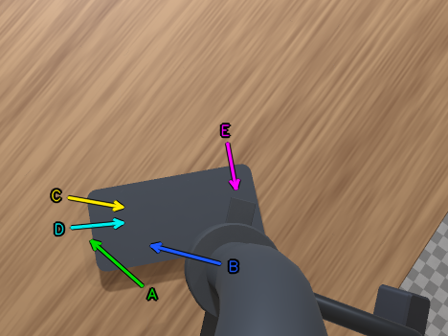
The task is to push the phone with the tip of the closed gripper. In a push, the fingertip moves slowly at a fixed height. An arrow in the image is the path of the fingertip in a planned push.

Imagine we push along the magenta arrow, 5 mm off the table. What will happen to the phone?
It slides, and turns clockwise by about 15° (seen from above).
